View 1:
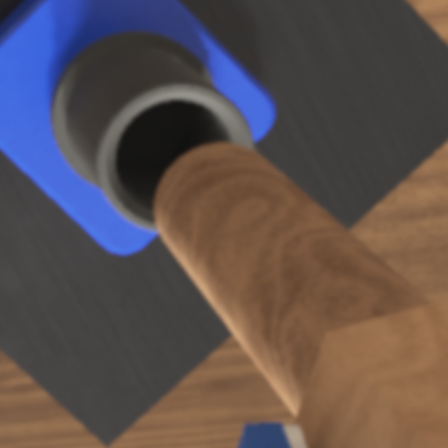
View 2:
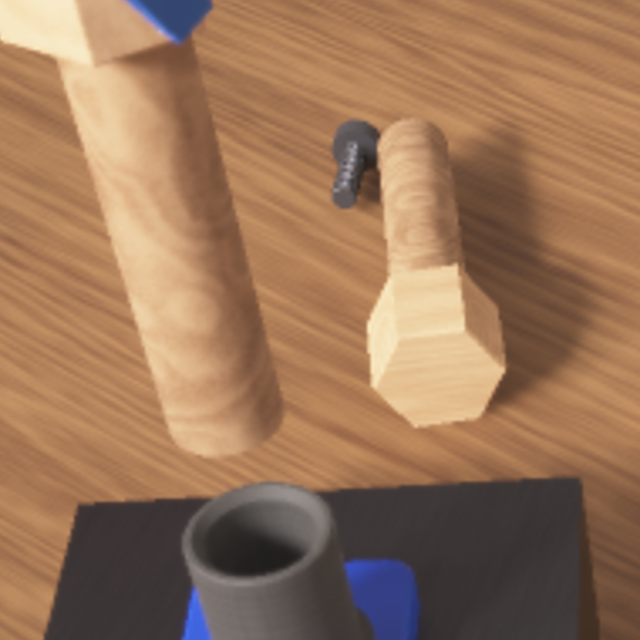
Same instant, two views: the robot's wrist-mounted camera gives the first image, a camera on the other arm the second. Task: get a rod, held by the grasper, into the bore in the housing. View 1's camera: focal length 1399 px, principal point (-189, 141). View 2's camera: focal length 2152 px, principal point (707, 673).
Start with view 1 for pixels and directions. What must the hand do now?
It's lined up and straight, so slide it straight in.
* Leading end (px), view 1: (218, 204)
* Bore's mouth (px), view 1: (176, 159)
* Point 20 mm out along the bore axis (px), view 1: (216, 202)
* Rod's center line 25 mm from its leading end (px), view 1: (283, 274)
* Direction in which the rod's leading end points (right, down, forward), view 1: [0.00, -0.26, 0.97]
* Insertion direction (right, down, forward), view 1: [0.00, -0.26, 0.97]
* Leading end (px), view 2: (227, 418)
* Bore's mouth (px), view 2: (258, 530)
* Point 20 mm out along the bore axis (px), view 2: (229, 426)
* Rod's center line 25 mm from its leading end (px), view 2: (186, 272)
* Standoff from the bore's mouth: 21.4 mm
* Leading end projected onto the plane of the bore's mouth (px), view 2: (258, 529)
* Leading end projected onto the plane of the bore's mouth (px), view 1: (175, 159)
